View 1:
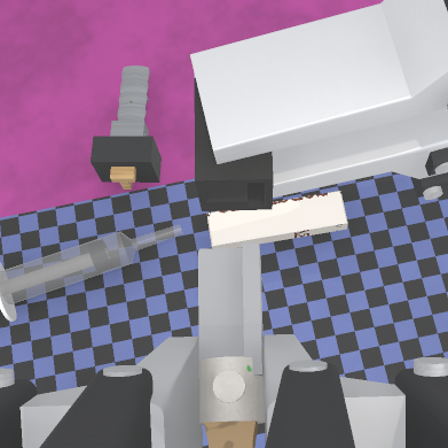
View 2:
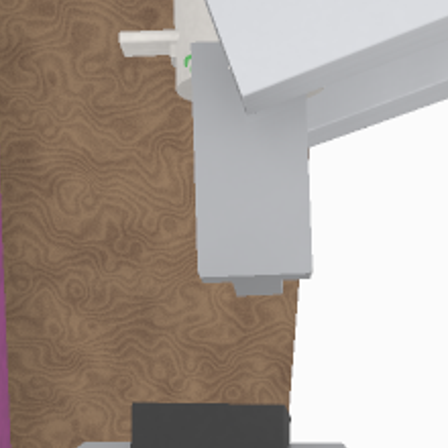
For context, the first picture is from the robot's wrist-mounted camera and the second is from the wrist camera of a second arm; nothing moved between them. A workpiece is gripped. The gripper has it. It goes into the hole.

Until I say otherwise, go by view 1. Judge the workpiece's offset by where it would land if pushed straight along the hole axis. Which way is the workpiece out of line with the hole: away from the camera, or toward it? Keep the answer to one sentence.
It is out of line toward the camera.
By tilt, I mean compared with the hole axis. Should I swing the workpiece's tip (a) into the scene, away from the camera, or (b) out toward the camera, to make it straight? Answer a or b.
a
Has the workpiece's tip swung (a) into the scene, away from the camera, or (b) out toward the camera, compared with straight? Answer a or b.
b
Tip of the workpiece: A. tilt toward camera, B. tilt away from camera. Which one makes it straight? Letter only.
B
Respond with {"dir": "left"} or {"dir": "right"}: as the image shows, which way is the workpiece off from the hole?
{"dir": "left"}
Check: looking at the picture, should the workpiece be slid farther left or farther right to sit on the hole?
Farther right
